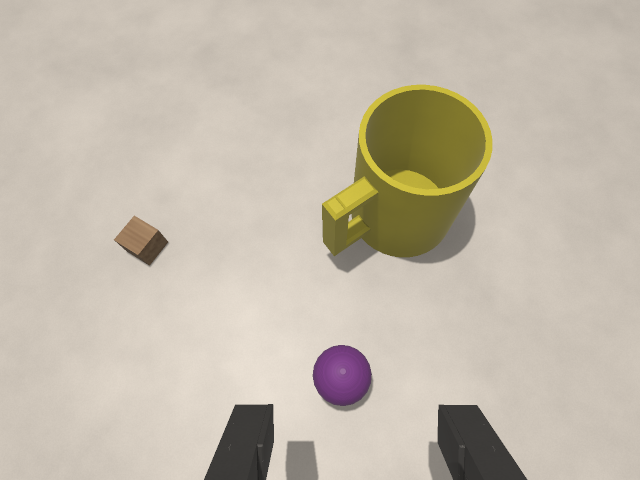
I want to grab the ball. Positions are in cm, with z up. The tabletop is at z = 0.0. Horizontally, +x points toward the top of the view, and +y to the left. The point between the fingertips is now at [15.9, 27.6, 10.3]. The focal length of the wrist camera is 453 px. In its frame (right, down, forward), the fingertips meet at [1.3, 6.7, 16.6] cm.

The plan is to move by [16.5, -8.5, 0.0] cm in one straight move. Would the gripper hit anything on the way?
No

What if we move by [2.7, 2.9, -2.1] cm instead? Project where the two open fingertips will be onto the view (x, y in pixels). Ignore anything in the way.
[215, 357] and [353, 357]

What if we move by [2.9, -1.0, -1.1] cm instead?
[304, 348] and [449, 348]

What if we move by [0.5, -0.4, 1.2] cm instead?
[280, 407] and [453, 408]

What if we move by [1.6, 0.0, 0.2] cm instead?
[274, 377] and [434, 378]
